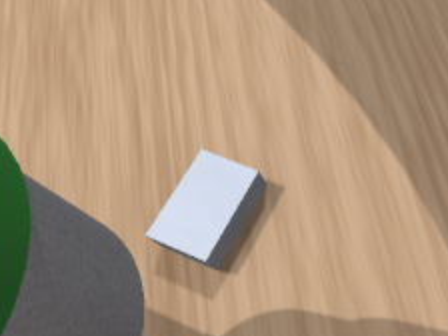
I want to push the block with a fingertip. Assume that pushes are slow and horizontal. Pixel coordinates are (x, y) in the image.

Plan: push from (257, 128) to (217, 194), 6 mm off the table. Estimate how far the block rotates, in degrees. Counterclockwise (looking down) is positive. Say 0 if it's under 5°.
0

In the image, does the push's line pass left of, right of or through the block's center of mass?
Through it

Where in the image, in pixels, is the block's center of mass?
(209, 208)

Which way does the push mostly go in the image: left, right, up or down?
down
